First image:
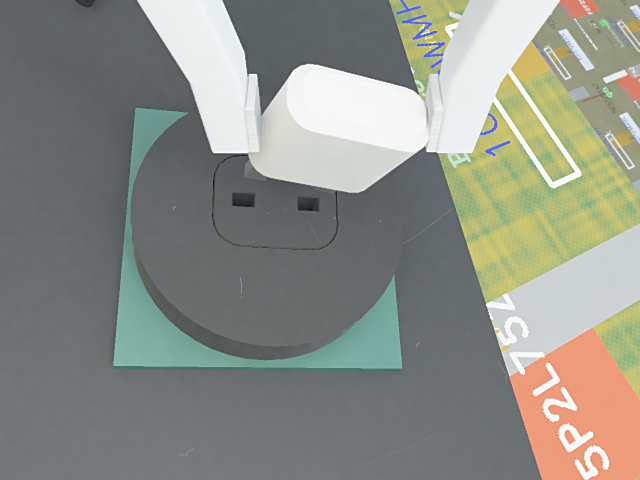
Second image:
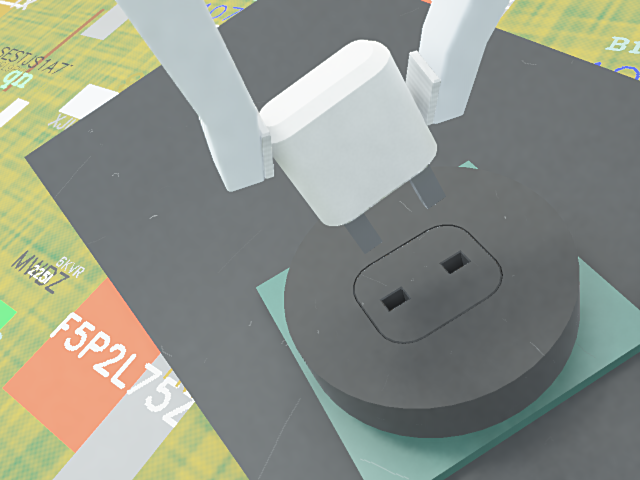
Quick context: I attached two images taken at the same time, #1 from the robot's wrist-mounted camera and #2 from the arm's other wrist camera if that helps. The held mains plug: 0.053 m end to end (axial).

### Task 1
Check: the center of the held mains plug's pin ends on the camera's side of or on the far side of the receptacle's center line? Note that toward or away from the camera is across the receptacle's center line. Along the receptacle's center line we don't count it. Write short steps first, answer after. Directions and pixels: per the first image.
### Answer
The first image: tip at (289, 179), receptacle at (276, 201)
The second image: tip at (403, 222), receptacle at (425, 280)
Let g be the gap along the axis, d the offset away from the first image's camera, and s the offset to the right in the first image
s ≈ 1.4 mm
In the first image it looks 7.5 mm out along the axis: 0.46 g + 0.89 d - 0.01 s = 7.5
In the second image it looks 17.6 mm out along the axis: 0.6 g - 0.8 d + 0.01 s = 17.6
Solving: g = 24.0 mm, d = -4.0 mm
Answer: Camera's side
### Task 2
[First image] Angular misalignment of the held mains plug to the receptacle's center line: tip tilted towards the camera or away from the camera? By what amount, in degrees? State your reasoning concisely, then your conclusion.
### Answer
Tip at (289, 179)
50 mm back along its center line: (361, 109)
If it were straight, that would be at (328, 81)
The difference has a component of 11.2 px towards the camera
At about 3.44 px/mm, that's 11.2 / 3.44 = 3.3 mm
Its upper end leans asin(3.3 / 50) = 4° that way, so its tip points away from the camera
Answer: 4 deg away
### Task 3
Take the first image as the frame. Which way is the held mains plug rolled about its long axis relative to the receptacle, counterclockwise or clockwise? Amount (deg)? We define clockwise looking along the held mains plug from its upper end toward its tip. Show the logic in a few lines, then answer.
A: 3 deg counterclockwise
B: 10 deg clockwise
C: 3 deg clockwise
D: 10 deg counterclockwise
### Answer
Across its tip, its midline runs from (244, 171) to (332, 187)
Matched to the receptacle, that would run from (244, 173) to (332, 186)
So it's rolled about 3° clockwise
Answer: C
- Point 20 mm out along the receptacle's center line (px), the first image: (287, 173)
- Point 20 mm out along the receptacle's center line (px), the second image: (413, 240)
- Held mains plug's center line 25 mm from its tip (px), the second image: (365, 163)
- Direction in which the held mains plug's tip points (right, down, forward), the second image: [0.47, 0.61, 0.64]
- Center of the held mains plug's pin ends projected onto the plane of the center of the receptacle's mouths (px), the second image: (418, 271)
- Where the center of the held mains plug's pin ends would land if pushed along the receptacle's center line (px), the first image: (276, 212)
